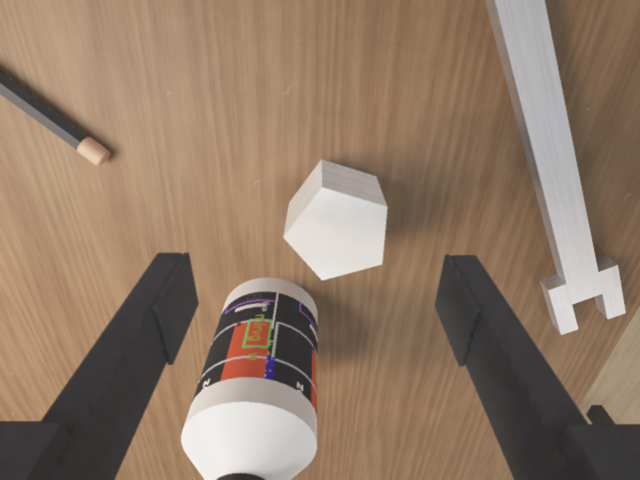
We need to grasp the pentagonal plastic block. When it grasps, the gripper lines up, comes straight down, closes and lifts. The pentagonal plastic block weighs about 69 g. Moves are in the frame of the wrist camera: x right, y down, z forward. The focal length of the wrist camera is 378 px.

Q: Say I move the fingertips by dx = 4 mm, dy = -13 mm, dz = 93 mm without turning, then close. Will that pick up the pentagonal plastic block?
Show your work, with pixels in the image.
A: Open fingertips: [253, 242] and [397, 243]
Their height above the table: 10 mm
Way in: clear.
The fingers overlap it by 31 mm from their tips.
Width at the pads: 41 mm
Once gripped, the pads press on it about 20° from head-on.
Weight: about 69 g
Center of mass: [337, 218], 19 mm horizontally from the middle of where it's gripped
The pads can hold that.
Answer: Yes

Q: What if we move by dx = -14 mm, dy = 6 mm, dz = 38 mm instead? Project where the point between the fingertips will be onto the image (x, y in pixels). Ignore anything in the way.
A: [286, 283]

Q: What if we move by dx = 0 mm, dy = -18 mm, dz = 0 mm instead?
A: [317, 229]

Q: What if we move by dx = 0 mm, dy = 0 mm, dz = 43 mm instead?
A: [317, 270]

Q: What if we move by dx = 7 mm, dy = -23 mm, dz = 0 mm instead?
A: [335, 216]

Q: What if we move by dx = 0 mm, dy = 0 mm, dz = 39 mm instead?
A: [317, 271]

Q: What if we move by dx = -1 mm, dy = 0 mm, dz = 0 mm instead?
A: [315, 279]

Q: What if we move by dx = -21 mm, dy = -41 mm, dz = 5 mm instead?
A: [260, 167]
